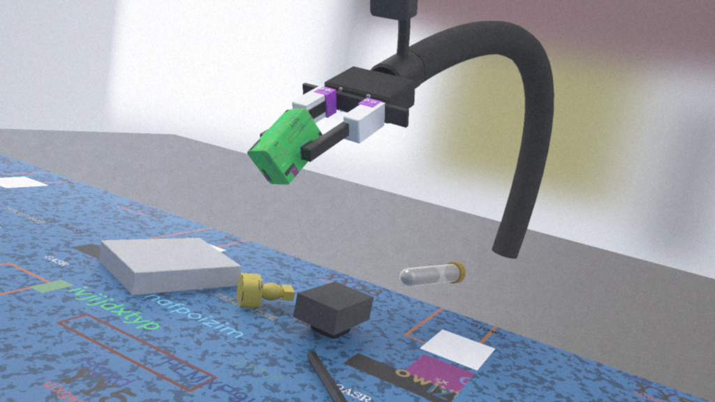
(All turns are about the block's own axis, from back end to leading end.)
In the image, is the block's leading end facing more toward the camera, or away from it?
Toward
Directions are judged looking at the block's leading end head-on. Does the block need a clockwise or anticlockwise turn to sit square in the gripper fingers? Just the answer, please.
Clockwise
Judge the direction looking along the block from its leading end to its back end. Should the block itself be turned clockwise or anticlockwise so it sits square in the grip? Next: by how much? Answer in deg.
Clockwise, 21 degrees
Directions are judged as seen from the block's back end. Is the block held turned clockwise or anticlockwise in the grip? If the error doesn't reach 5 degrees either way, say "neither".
Clockwise
